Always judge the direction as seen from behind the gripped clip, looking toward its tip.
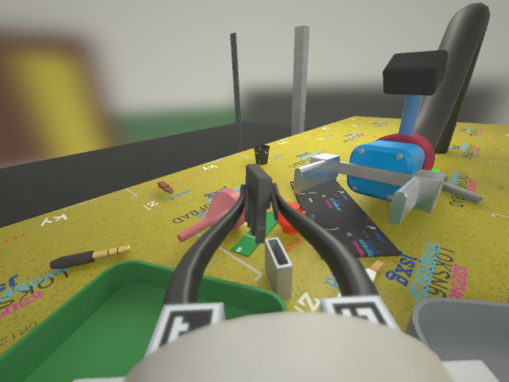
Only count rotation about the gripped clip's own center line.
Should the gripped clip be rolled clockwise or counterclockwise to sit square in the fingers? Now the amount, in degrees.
16° clockwise

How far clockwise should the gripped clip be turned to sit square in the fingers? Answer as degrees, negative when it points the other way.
16
